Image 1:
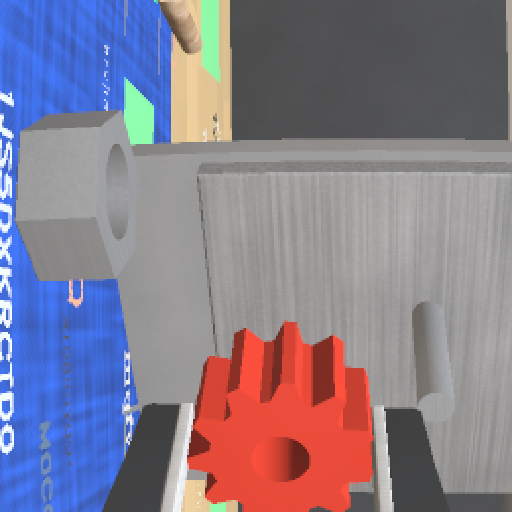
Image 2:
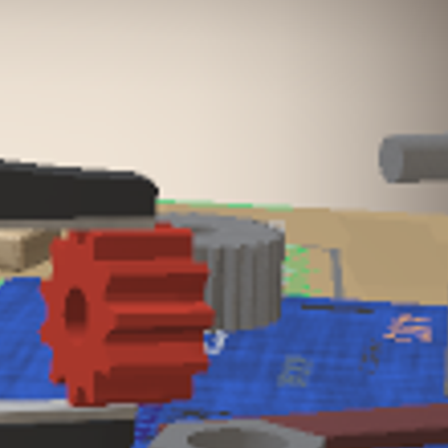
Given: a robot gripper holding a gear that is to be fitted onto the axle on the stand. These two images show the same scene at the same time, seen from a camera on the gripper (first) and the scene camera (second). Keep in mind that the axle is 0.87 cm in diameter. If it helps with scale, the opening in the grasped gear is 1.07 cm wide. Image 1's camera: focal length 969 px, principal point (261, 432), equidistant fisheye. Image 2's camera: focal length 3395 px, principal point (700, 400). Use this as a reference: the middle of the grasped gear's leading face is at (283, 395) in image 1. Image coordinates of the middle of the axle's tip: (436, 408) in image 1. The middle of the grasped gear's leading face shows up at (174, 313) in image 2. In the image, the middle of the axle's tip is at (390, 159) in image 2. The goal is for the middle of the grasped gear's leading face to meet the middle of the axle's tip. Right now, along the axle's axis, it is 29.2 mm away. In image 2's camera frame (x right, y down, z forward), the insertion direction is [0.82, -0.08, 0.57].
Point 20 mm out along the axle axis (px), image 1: (441, 464)
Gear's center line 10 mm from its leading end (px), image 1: (282, 427)
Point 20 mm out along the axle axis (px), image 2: (293, 163)
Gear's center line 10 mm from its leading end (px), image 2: (124, 314)
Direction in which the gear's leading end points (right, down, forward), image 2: [0.83, -0.03, 0.56]
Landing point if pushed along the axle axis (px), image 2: (313, 303)
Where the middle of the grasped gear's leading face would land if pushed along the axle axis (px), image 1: (292, 314)
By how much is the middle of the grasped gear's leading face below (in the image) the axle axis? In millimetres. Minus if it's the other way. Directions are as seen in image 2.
26
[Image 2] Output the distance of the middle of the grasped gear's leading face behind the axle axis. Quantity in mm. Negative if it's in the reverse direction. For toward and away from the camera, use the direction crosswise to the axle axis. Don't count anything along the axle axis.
33
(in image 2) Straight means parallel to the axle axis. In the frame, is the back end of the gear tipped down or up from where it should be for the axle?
up
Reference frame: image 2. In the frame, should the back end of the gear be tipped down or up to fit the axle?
down
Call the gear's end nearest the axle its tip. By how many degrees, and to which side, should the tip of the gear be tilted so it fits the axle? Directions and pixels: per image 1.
2° to the right
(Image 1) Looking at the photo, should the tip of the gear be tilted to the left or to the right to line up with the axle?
To the right.
